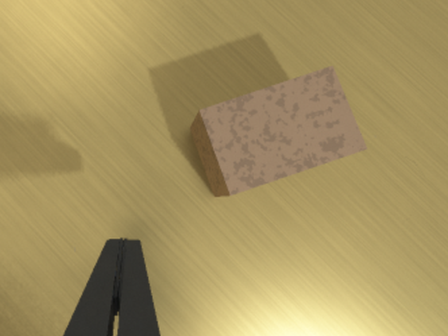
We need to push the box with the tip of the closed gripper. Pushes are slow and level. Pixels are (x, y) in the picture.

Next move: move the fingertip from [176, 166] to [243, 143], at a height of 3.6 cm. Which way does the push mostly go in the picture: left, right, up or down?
right

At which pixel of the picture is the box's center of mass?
[268, 137]

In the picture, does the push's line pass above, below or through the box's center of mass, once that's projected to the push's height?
Through it

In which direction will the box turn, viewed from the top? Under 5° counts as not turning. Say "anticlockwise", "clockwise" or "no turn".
no turn
